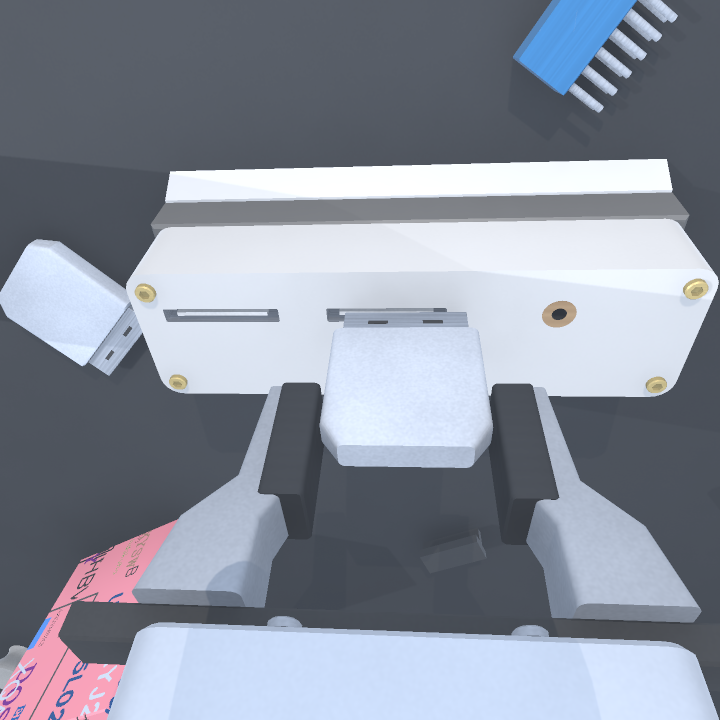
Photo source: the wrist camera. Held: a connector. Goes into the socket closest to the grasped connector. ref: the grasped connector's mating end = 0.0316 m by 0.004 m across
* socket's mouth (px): (386, 314)
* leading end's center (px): (405, 317)
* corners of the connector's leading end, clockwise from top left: (345, 312), (466, 311), (465, 323), (346, 324)
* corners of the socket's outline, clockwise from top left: (326, 308), (446, 307), (446, 321), (327, 321)
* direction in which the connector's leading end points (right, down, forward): [0.06, -0.66, 0.74]
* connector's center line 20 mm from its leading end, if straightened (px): (404, 369)
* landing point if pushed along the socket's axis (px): (405, 312)
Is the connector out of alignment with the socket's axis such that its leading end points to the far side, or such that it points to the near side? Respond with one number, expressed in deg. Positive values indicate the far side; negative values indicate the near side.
0
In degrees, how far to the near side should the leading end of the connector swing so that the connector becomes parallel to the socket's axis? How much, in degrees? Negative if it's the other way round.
0
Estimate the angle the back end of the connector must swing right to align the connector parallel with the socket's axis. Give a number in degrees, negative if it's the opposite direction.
0
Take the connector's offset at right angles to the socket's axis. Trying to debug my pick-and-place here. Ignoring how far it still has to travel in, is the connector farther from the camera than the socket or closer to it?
Closer
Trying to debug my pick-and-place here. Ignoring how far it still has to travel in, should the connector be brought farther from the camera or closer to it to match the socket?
Farther
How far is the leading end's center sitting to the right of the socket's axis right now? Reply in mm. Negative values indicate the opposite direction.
+5
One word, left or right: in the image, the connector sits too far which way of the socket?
right
